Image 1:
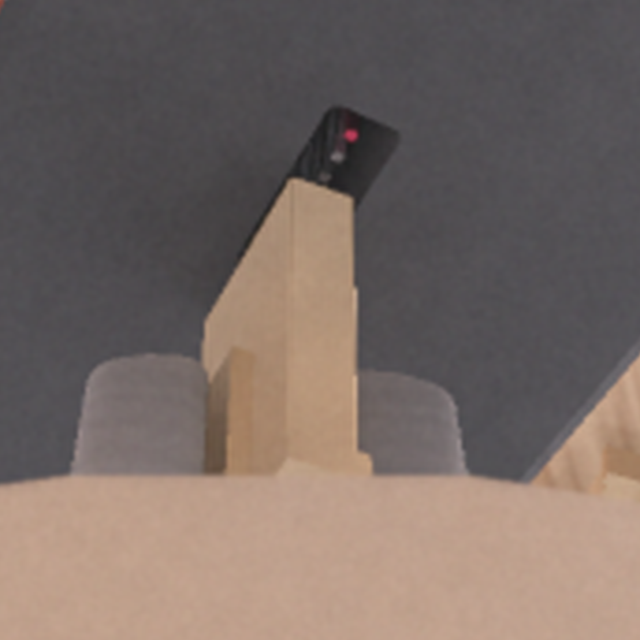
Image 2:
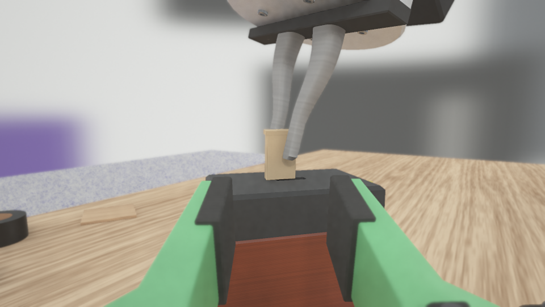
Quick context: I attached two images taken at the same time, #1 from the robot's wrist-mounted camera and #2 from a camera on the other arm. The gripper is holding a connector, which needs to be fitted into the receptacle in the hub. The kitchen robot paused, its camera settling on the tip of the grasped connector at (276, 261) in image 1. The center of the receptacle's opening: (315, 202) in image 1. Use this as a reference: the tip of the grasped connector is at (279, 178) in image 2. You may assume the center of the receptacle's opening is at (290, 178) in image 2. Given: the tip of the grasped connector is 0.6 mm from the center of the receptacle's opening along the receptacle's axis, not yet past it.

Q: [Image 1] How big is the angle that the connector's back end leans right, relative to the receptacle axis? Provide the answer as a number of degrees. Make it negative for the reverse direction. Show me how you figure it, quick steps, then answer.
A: Tip at (276, 261)
10 mm back along its center line: (273, 370)
If it were straight, that would be at (258, 364)
The difference has a component of 15.7 px right
At about 15.91 px/mm, that's 15.7 / 15.91 = 1.0 mm
Its back end leans asin(1.0 / 10) = 6° that way, so its tip points left
Final answer: 6
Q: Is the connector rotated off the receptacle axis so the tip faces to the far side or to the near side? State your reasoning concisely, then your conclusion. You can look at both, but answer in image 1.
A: If it were straight, the connector would be seen about 41° from end-on
It's seen about 43° from end-on
Its back end leans 43 - 41 = 2° to the far side, so its tip points to the near side
Final answer: Near side
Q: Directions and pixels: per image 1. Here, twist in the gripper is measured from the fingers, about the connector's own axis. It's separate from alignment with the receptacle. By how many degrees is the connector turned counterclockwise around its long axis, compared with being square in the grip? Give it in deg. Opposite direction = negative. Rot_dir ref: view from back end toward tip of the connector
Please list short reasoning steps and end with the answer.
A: Across its tip, its midline runs from (246, 250) to (307, 271)
Square in the fingers, that would run from (243, 258) to (309, 263)
So it's rolled about 19° clockwise
Final answer: -19
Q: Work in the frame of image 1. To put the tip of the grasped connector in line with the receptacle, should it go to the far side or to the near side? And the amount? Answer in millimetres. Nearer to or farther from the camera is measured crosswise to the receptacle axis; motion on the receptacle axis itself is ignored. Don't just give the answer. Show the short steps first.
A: Image 1: tip at (276, 261), receptacle at (315, 202)
Image 2: tip at (279, 178), receptacle at (290, 178)
Let g be the gap along the axis, d the offset away from image 1's camera, and s the offset to the right in image 1
s ≈ -1.9 mm
In image 1 it looks 4.3 mm out along the axis: 0.63 g + 0.78 d + 0.01 s = 4.3
In image 2 it looks 0.2 mm out along the axis: 0.98 g - 0.12 d - 0.17 s = 0.2
Solving: g = 0.5 mm, d = 5.1 mm
Final answer: 5.1 mm to the near side
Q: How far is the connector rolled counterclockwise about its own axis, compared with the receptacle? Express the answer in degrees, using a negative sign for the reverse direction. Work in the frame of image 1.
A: 1
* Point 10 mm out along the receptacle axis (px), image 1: (299, 303)
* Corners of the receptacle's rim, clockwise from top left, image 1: (332, 101), (405, 134), (299, 294), (231, 265)
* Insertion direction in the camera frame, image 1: [0.12, -0.57, 0.81]
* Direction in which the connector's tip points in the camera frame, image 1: [0.03, -0.62, 0.79]
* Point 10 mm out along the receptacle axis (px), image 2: (290, 159)
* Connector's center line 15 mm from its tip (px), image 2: (280, 149)
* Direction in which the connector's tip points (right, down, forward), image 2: [-0.02, 0.97, 0.24]
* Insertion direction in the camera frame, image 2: [0.00, 0.99, 0.14]
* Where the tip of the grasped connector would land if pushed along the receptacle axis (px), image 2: (279, 179)
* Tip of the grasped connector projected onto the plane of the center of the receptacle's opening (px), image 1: (277, 255)
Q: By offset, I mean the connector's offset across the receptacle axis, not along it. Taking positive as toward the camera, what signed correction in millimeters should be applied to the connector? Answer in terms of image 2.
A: -1.4 mm
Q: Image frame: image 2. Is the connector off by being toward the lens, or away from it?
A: Toward the lens, 1.4 mm.
